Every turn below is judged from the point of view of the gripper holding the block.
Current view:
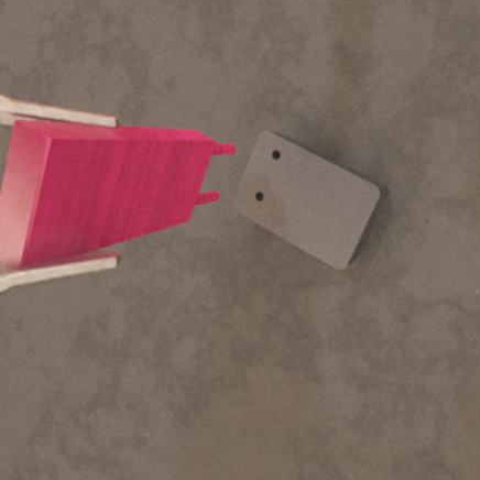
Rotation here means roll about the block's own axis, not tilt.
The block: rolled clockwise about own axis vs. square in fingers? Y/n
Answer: Yes

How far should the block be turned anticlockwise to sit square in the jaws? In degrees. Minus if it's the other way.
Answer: +27

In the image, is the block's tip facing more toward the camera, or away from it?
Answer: Away
